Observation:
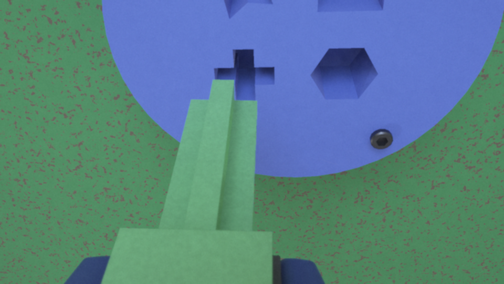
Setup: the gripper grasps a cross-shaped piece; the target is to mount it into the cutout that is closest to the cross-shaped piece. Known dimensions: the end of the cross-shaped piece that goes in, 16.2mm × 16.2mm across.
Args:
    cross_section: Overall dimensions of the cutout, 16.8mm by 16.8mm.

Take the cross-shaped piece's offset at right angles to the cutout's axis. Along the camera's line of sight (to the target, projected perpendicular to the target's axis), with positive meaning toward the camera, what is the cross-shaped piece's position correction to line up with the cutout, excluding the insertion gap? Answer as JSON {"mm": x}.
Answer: {"mm": -1.8}

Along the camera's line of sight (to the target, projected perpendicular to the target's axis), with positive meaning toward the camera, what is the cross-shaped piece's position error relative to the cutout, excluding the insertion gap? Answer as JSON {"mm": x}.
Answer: {"mm": 1.8}

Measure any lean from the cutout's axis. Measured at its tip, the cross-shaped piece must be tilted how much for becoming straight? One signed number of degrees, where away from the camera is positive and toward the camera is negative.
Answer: -2°

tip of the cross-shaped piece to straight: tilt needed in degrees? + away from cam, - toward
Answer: -2°

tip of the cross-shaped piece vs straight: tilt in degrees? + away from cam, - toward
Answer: +2°

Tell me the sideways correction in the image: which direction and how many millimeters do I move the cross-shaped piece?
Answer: Right, 4.5 mm

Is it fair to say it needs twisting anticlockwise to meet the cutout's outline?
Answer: Yes

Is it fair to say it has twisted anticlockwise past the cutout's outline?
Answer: No
